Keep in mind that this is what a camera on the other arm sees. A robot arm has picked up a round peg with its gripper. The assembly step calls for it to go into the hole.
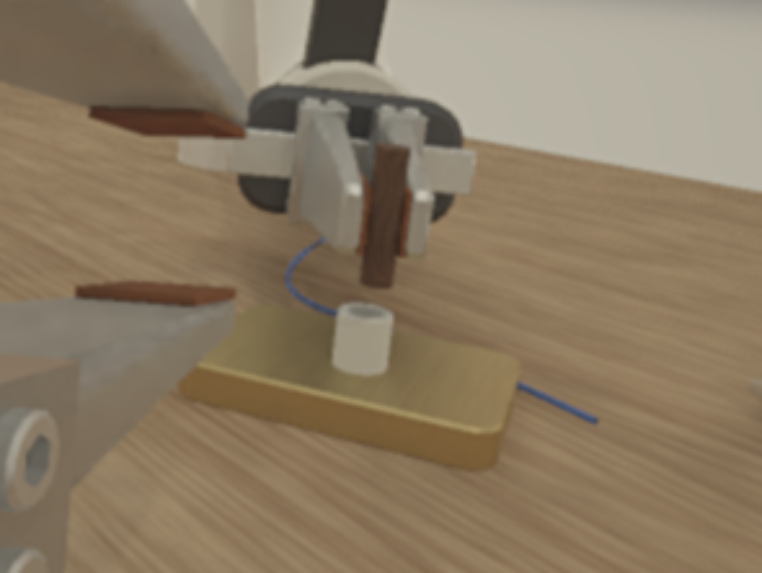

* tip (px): (375, 283)
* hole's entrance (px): (365, 311)
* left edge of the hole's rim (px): (347, 309)
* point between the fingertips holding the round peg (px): (385, 224)
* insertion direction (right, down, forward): [-0.10, 0.98, 0.16]
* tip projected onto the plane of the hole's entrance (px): (370, 328)
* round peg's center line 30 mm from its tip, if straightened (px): (389, 172)
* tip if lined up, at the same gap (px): (370, 269)
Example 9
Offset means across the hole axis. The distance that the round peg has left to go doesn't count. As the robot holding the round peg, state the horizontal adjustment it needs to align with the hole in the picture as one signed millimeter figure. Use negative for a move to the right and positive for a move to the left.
+1.9 mm
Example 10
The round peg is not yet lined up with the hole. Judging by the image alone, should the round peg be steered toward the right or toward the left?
Toward the left
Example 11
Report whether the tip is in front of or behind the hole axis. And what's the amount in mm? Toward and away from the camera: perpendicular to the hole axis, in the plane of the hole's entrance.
Unclear from this view: somewhere between 23.0 mm in front and 13.0 mm in front. A closer look or another angle would help.
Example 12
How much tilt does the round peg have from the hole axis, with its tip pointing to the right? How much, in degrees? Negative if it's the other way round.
0
